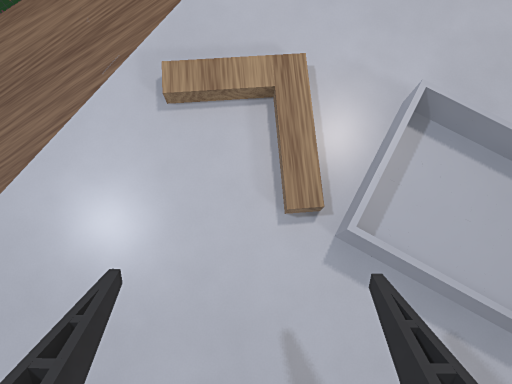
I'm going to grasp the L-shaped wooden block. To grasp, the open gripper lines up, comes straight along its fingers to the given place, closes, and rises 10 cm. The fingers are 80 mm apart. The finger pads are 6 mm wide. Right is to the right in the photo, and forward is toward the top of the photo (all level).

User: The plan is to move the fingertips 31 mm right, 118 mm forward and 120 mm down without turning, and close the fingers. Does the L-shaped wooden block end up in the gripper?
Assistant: Yes
